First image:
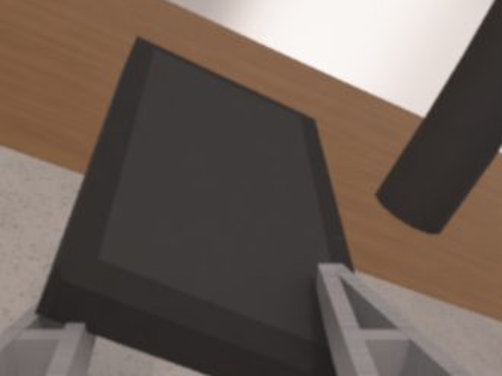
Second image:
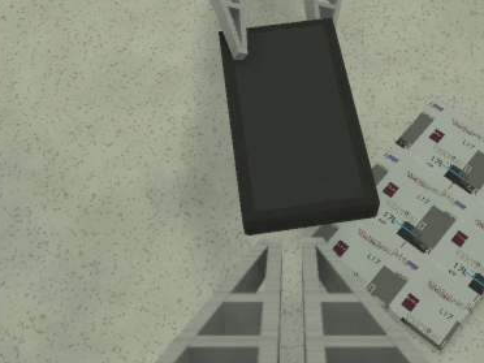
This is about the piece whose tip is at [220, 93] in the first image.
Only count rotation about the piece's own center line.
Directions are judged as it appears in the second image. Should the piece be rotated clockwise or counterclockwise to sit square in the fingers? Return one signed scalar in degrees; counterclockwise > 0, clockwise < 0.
-26
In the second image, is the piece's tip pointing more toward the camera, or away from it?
Toward
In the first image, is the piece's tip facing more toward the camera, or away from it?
Away
